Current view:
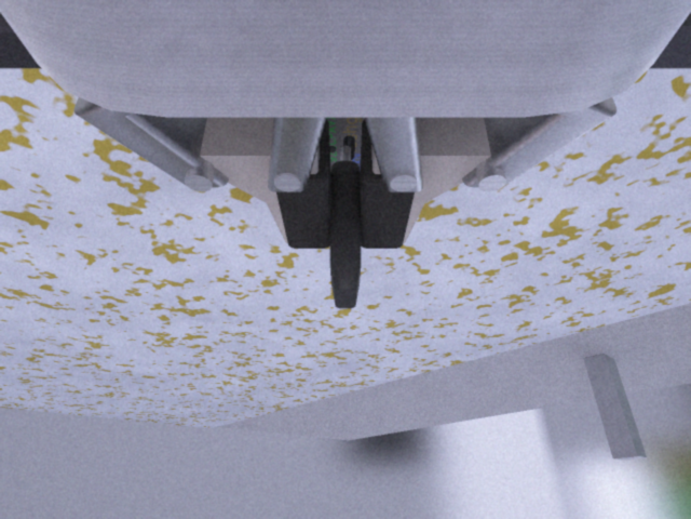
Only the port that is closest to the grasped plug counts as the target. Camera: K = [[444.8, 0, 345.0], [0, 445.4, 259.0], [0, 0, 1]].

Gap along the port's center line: 3.3 mm
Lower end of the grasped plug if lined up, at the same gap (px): (349, 158)

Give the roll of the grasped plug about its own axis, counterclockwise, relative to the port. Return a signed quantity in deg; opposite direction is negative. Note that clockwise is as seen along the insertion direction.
0.0
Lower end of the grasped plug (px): (345, 156)

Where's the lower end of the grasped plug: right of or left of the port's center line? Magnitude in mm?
Left, 1.0 mm

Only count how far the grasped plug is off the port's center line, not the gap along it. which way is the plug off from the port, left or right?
left

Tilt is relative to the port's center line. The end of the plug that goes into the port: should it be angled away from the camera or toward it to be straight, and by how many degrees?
Away from the camera, 1.5°

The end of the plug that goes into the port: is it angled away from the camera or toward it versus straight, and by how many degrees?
Toward the camera, 1.5°
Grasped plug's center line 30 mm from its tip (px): (345, 268)
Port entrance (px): (349, 148)
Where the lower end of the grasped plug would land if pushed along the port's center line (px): (345, 146)
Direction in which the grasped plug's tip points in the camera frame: [0.00, -0.89, 0.47]

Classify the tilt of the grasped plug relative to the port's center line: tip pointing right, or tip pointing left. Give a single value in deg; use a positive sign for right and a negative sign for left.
1.7

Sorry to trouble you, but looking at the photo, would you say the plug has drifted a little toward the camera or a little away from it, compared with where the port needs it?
toward

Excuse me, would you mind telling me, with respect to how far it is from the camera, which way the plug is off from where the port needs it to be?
Too near the camera
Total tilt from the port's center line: 2.3°
